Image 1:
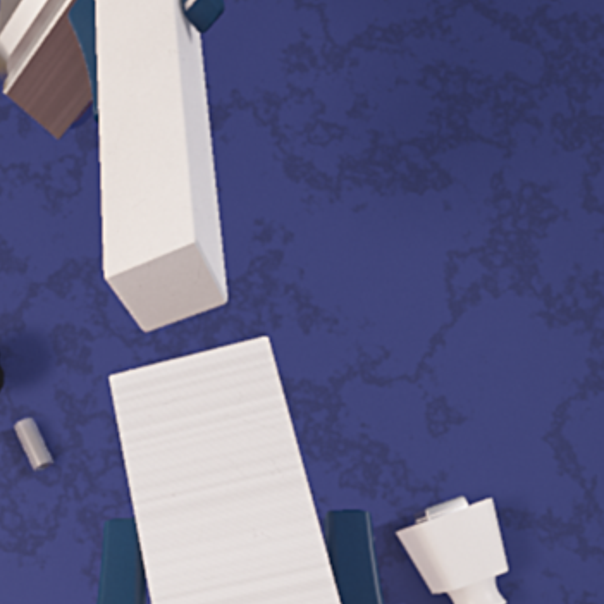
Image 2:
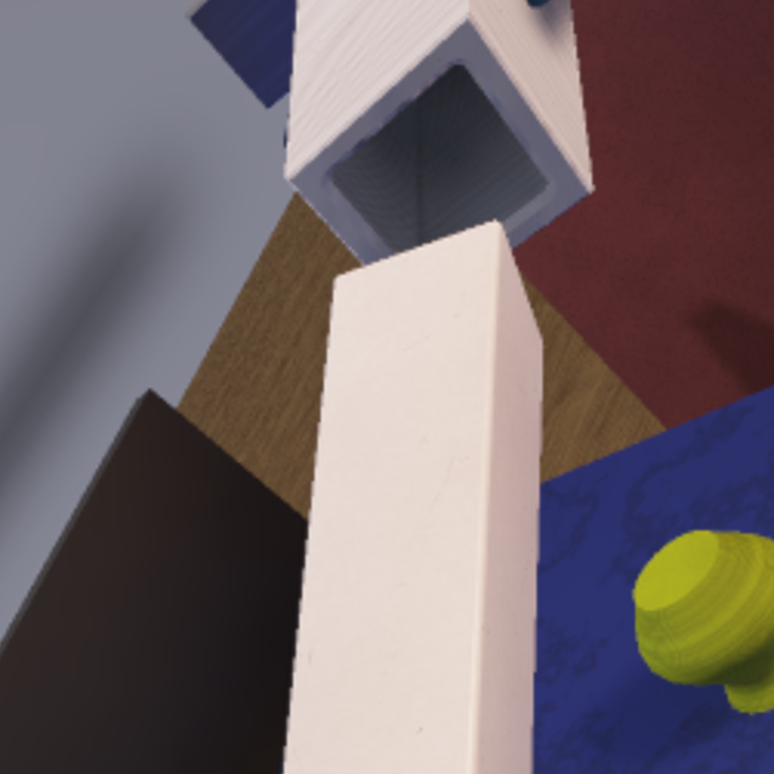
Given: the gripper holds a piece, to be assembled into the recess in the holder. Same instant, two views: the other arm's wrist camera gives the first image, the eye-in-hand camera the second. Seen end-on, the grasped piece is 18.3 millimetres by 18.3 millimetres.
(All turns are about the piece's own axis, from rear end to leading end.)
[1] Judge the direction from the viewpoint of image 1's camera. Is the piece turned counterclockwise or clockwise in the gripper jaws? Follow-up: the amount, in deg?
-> clockwise, 20°

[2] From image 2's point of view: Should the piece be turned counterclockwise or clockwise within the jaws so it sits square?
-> clockwise
